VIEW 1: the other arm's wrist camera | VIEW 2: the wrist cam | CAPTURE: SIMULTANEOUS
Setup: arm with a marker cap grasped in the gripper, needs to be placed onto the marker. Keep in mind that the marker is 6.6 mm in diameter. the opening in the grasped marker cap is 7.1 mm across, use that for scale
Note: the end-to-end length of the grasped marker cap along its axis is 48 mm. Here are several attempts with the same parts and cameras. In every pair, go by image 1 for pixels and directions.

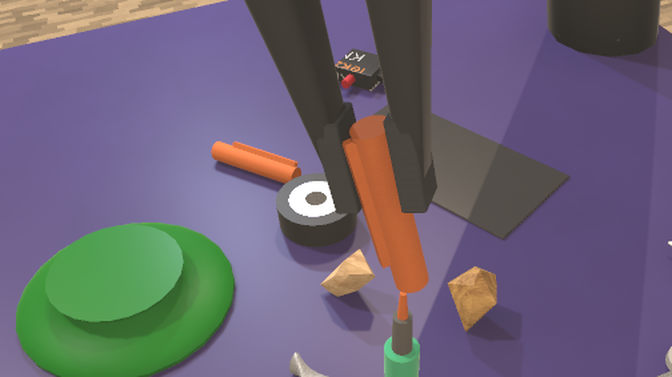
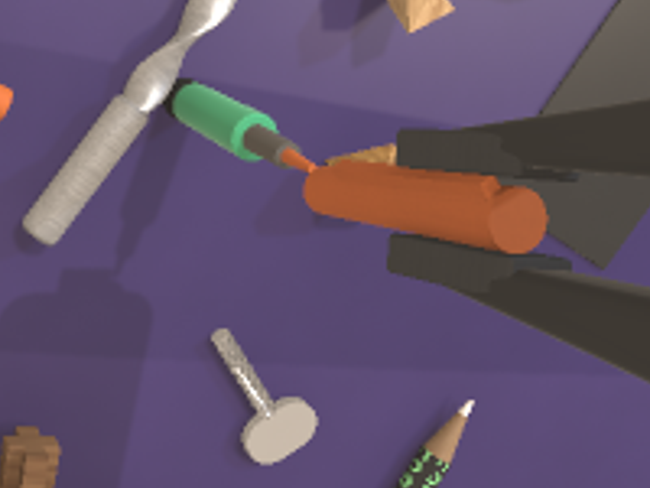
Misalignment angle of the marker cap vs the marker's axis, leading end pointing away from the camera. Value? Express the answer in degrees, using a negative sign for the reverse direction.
-2
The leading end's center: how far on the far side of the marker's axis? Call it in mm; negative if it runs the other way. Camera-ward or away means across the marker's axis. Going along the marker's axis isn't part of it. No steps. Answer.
-0.7
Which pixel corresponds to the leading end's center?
[412, 281]
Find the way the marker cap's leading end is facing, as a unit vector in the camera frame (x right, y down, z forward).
[0.24, 0.62, 0.75]

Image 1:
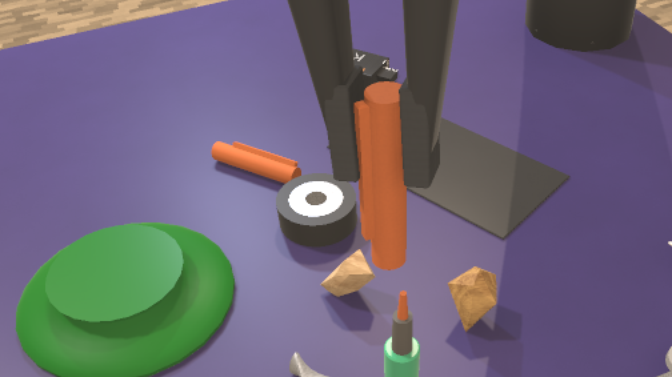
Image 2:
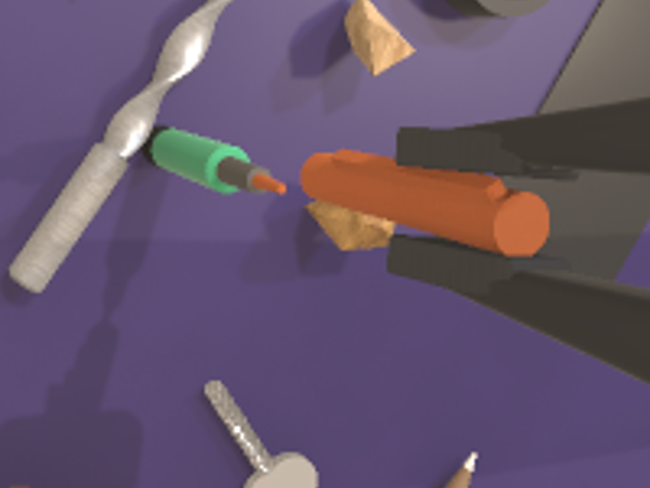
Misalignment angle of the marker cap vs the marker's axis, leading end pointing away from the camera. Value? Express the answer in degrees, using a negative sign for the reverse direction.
-2
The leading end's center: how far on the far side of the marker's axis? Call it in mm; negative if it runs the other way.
2.9
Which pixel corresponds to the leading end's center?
[389, 259]
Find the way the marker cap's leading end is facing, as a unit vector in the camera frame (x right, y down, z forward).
[0.03, 0.63, 0.77]

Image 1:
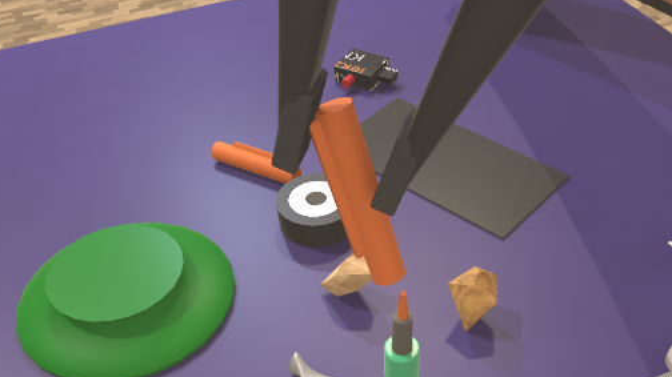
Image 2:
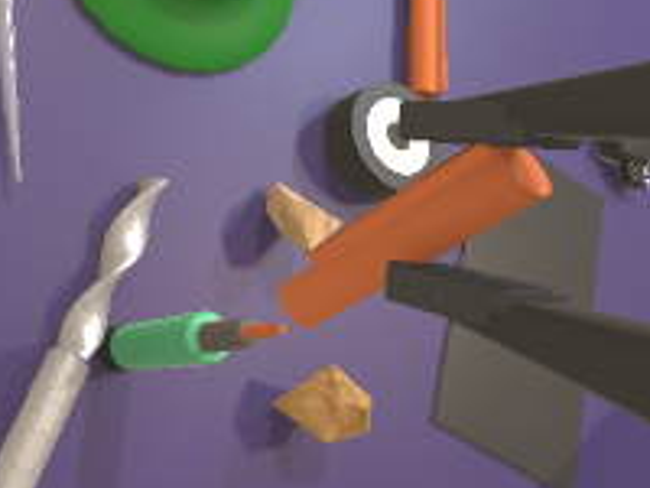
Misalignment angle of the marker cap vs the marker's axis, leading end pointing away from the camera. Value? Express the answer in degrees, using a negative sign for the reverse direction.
-13
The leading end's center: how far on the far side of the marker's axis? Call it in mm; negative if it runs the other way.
-0.1
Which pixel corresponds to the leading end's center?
[389, 276]
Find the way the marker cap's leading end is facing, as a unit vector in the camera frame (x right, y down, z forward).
[0.29, 0.74, 0.61]

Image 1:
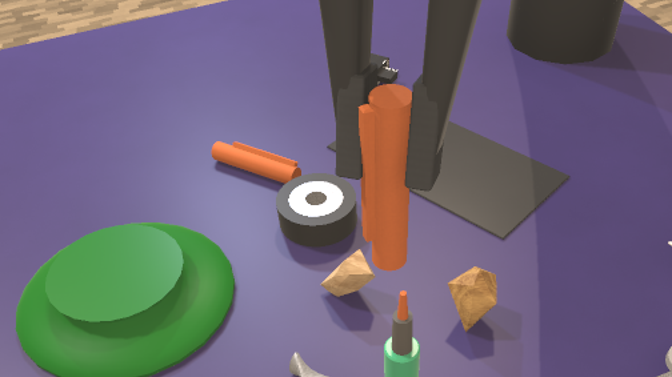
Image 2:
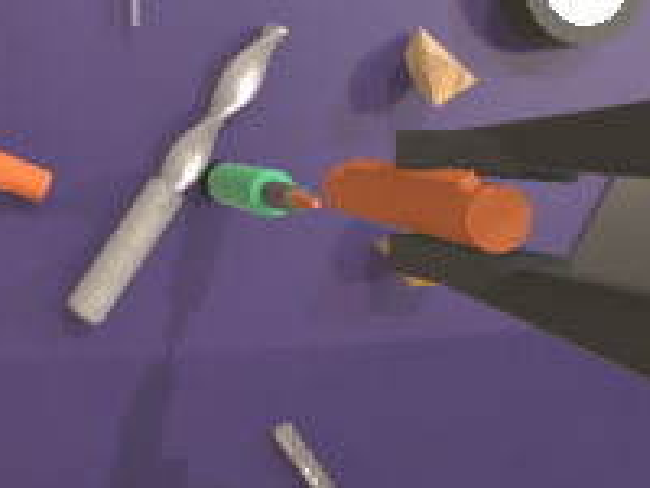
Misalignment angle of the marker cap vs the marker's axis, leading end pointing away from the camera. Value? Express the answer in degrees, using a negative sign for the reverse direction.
0
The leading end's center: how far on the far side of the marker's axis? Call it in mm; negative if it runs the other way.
1.6
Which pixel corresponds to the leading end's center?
[389, 259]
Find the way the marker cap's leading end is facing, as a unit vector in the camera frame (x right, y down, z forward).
[0.01, 0.60, 0.80]

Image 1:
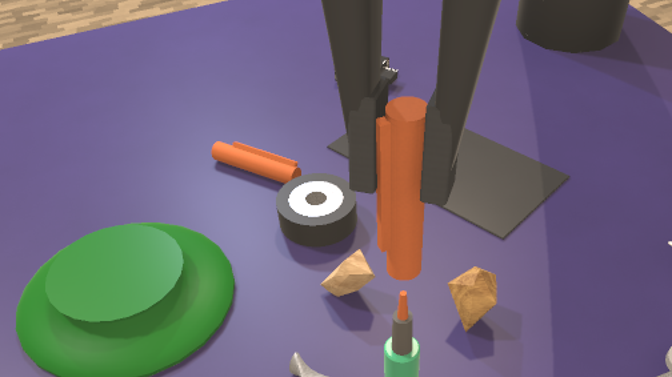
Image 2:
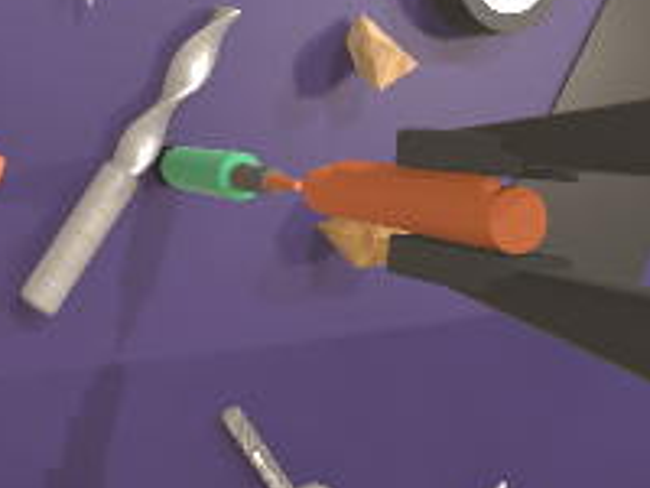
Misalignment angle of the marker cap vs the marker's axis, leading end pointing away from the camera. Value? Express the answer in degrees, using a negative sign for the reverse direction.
0
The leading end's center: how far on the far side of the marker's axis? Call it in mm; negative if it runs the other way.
0.0
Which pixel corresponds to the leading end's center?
[403, 268]
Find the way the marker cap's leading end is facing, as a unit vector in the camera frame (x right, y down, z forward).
[0.02, 0.60, 0.80]
